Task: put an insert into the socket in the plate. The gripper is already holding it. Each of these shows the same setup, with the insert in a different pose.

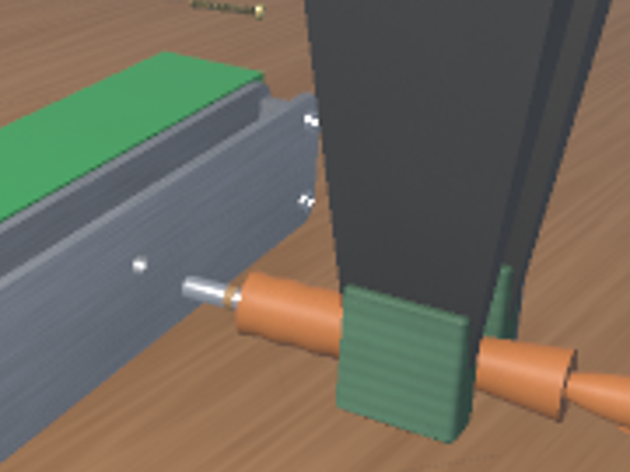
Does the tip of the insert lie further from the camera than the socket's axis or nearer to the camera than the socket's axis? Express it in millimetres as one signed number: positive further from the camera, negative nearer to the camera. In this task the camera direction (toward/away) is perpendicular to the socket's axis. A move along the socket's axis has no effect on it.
3.8
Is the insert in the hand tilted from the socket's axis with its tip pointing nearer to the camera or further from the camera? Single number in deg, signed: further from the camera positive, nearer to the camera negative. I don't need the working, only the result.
-3
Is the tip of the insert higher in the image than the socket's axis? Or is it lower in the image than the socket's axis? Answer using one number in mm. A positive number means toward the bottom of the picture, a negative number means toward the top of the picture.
1.4
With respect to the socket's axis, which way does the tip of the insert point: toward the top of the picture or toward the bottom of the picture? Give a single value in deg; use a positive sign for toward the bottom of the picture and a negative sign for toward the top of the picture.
2

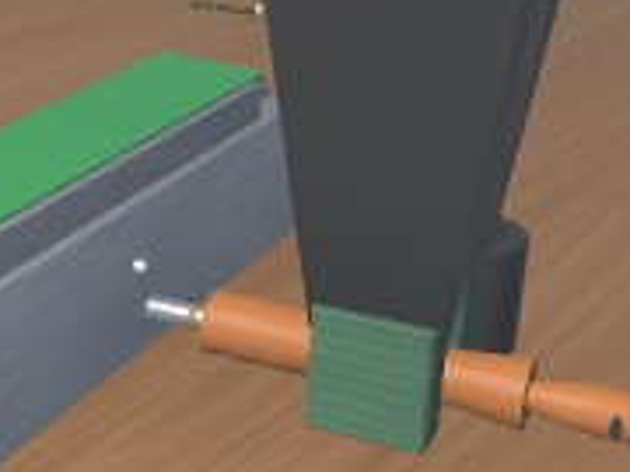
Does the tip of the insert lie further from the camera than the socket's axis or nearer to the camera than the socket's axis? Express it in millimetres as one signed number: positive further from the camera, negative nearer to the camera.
3.5
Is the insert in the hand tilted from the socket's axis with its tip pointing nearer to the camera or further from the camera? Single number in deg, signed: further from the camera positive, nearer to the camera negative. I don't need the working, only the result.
-5
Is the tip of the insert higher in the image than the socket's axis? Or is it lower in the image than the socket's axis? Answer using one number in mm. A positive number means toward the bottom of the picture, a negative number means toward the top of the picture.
6.4
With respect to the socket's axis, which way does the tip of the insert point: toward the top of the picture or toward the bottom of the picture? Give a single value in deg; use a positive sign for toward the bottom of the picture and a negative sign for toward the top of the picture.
4

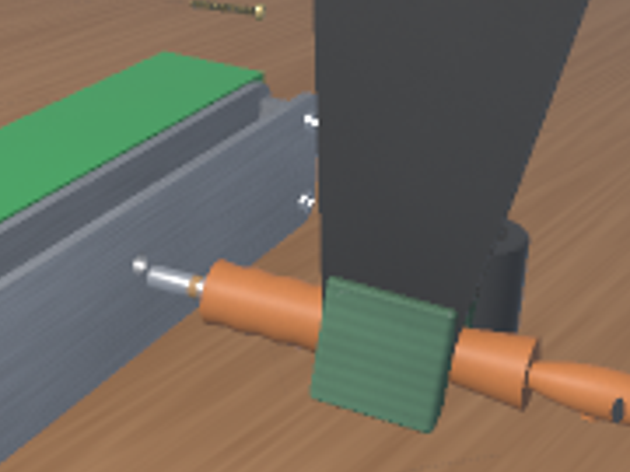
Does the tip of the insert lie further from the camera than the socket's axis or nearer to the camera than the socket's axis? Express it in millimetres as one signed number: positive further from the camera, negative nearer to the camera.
0.4
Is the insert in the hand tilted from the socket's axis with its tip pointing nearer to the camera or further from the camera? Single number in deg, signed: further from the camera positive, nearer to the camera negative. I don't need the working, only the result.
-3
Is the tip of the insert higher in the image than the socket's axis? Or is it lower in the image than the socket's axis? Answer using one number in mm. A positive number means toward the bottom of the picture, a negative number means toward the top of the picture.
1.4
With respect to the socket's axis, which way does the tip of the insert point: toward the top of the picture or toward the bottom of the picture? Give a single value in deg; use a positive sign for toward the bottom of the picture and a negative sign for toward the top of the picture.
2

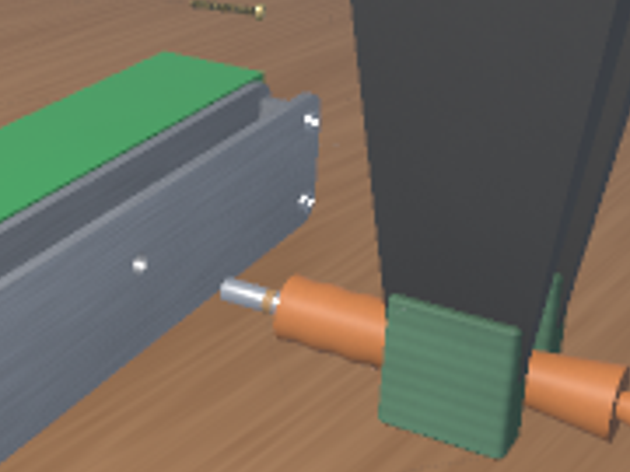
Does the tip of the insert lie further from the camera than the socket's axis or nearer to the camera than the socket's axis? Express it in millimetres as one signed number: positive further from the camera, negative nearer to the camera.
0.0
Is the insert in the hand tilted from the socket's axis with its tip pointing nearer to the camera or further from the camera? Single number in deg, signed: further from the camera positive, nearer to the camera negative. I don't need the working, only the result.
0
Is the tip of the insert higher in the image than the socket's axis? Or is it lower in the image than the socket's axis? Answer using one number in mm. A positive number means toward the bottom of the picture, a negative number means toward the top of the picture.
0.0
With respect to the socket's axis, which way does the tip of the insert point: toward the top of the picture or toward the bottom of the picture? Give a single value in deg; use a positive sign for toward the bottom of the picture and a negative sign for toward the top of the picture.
0

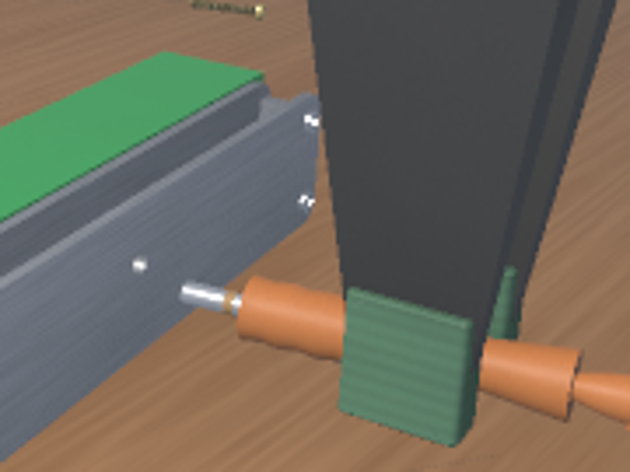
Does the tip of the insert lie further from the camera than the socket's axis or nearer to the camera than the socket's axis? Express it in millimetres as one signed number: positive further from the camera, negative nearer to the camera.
1.6
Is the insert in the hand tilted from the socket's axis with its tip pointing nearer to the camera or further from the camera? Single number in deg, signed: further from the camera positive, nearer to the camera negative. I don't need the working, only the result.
-5
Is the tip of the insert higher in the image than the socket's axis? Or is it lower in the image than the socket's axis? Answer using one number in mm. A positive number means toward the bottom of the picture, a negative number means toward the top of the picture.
2.4
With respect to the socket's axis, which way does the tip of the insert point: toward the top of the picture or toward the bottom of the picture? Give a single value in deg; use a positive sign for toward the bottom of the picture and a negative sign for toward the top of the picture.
3

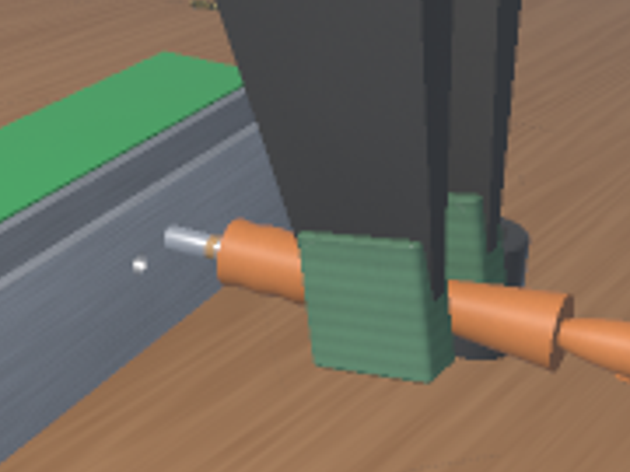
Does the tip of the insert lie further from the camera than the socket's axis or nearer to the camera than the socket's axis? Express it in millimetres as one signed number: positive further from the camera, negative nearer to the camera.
-7.7
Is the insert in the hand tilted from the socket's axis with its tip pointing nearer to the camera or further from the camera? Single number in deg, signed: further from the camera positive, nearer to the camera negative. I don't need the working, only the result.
1
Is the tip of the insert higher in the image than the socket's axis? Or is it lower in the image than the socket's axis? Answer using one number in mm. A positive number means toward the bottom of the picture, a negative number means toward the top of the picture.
-5.6
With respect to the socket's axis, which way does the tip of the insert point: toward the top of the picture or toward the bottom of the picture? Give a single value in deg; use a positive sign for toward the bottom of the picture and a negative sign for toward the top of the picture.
2

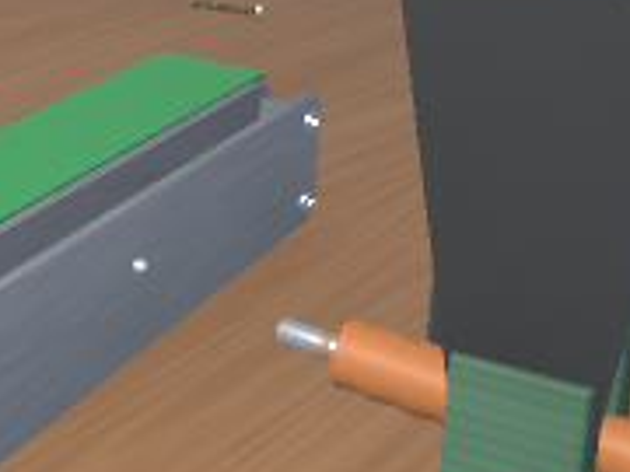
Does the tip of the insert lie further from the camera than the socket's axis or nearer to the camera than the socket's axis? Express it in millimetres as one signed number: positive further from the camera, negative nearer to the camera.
-4.1
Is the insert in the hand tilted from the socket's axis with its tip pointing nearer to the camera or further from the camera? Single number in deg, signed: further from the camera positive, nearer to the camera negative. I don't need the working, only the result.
5
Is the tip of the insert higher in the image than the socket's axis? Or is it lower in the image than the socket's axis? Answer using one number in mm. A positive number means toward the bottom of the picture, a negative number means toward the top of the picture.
3.6
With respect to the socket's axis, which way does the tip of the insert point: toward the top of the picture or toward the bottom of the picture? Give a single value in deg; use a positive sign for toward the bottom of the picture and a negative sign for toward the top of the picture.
-3

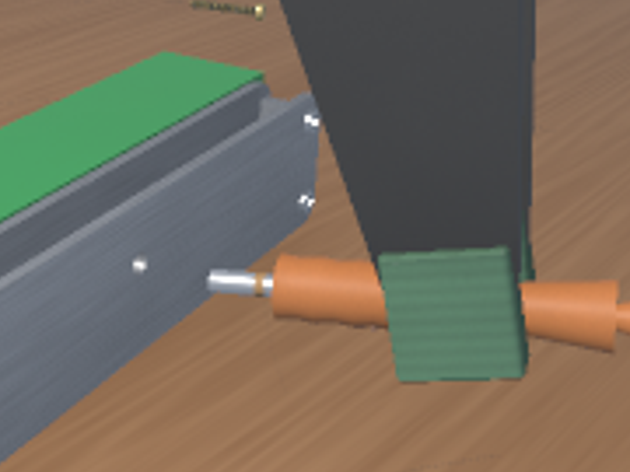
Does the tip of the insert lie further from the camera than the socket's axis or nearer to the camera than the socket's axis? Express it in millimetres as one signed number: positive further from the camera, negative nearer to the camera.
1.2
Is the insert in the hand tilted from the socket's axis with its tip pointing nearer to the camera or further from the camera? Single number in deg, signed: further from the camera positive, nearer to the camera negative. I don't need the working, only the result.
-9
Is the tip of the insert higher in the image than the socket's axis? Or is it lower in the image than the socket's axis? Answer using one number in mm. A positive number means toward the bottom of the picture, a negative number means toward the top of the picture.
-0.6
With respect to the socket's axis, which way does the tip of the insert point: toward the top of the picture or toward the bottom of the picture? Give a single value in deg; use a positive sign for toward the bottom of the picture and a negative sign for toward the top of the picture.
11
